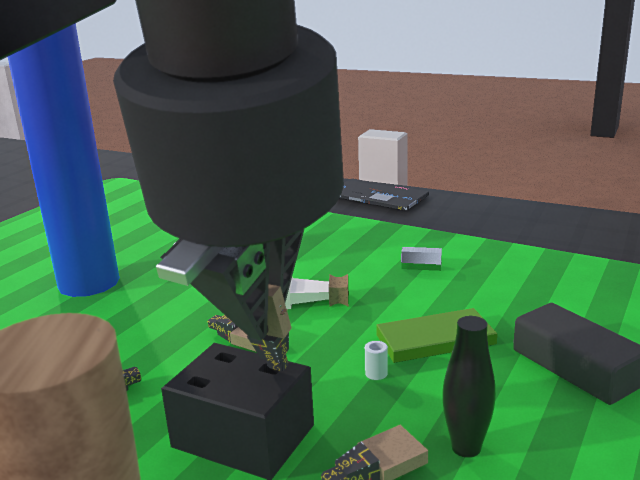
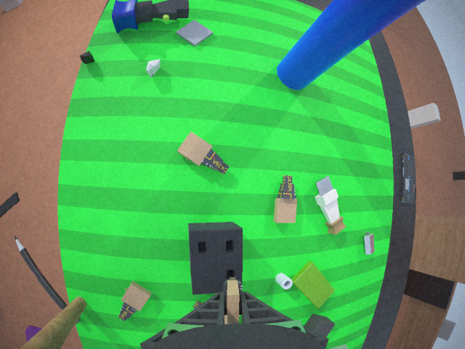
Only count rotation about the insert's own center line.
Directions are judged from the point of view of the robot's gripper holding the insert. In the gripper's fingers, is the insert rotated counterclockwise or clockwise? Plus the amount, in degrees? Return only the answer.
Clockwise, 1 degree
